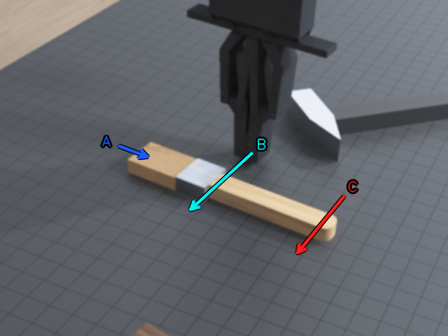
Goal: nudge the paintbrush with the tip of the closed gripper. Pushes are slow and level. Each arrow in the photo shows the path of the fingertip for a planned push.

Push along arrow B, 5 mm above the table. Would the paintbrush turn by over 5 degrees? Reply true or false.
true
